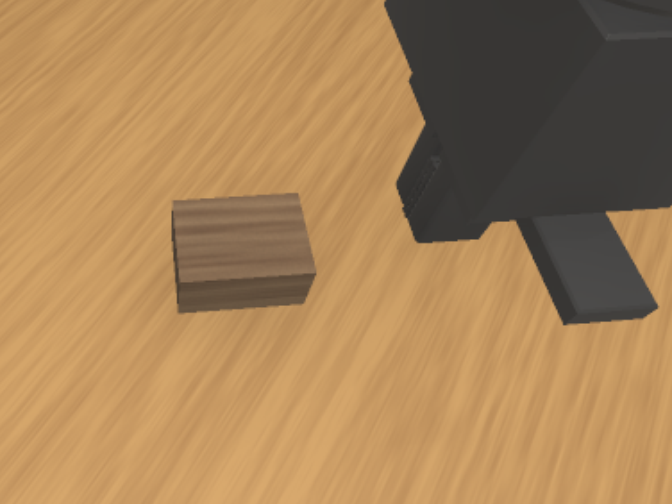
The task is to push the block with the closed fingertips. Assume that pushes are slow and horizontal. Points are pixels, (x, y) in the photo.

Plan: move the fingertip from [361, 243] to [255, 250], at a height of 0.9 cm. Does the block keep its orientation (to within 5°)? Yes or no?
Yes
